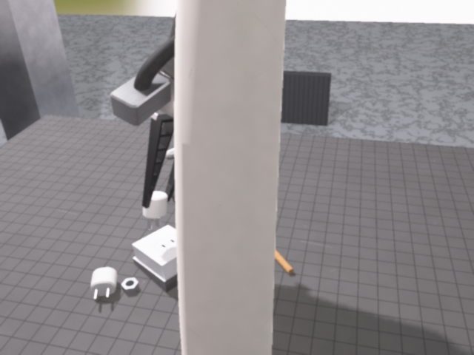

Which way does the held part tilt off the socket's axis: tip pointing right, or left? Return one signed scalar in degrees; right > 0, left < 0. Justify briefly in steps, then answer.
Tip at (153, 227)
30 mm back along its center line: (155, 202)
If it were straight, that would be at (148, 204)
The difference has a component of 7.4 px right
At about 0.93 px/mm, that's 7.4 / 0.93 = 8.0 mm
Its tail end leans asin(8.0 / 30) = 15° that way, so its tip points left
So: -15

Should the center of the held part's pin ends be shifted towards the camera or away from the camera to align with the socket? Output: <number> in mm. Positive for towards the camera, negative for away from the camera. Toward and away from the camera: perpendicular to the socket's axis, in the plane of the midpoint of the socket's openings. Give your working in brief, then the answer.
Tip at (153, 227), socket at (167, 243)
Gap along the axis ≈ 27.7 mm
Pushed straight in, it lands at (157, 248)
Its miss has a component of 2.1 px towards the camera
Scale that way ≈ 0.48 px/mm
Offset = 2.1 / 0.48 = 4.4 mm
So: -4.4

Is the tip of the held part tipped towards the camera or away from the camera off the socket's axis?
Towards
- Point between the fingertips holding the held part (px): (156, 203)
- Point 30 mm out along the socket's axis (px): (163, 221)
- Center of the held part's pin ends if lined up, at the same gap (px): (163, 223)
